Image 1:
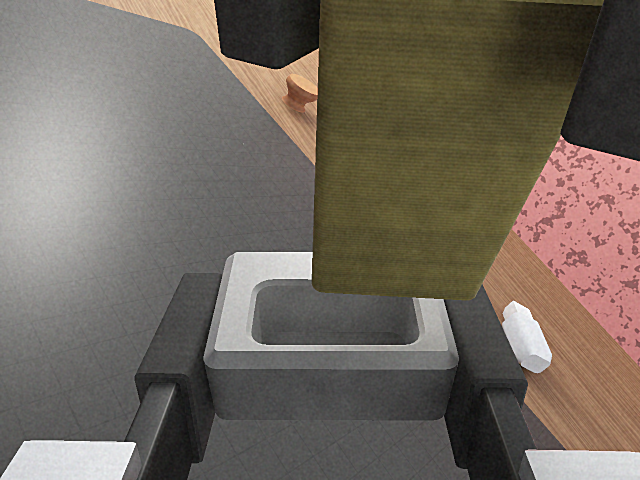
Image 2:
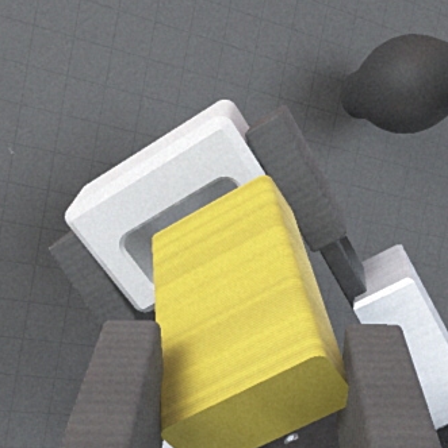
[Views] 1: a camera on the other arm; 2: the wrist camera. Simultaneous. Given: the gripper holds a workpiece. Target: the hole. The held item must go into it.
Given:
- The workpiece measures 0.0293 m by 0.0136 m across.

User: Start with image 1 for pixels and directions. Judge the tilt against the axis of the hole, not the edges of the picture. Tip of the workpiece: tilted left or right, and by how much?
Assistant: Left by 4°

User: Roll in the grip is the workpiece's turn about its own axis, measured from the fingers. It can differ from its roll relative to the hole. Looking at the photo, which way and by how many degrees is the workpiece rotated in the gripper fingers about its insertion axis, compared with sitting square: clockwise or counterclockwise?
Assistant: counterclockwise, 30°

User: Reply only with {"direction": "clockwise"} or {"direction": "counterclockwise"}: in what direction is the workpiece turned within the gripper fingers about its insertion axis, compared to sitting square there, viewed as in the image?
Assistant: {"direction": "counterclockwise"}

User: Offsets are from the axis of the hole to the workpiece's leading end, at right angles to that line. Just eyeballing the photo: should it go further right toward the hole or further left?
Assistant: It should go further left.

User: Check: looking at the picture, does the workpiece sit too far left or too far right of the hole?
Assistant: Too far right

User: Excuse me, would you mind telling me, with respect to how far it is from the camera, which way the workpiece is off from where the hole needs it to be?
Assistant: Too far from the camera

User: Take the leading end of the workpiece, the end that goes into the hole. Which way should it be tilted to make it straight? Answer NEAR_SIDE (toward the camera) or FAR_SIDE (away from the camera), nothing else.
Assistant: NEAR_SIDE

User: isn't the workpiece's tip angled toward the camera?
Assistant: no

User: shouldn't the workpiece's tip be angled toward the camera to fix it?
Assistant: yes

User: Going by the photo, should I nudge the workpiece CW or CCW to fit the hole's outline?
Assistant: Nudge it 2° CCW.

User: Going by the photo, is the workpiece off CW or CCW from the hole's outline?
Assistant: It's off 2° CW.
